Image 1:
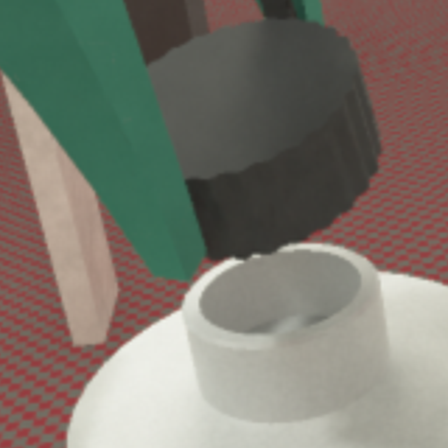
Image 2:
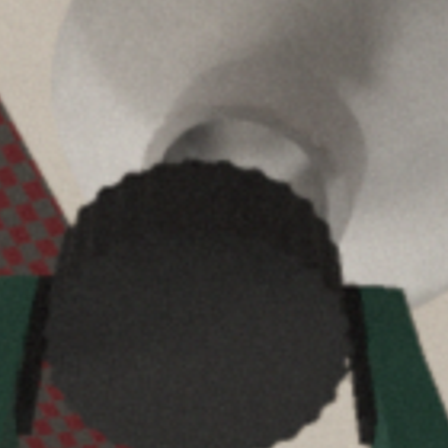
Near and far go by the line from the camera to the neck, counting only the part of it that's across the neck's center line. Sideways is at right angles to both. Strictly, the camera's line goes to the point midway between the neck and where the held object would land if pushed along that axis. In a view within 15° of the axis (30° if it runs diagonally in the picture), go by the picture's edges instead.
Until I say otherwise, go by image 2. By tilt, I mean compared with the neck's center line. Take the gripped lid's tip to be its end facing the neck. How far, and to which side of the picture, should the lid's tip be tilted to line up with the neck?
16° to the right
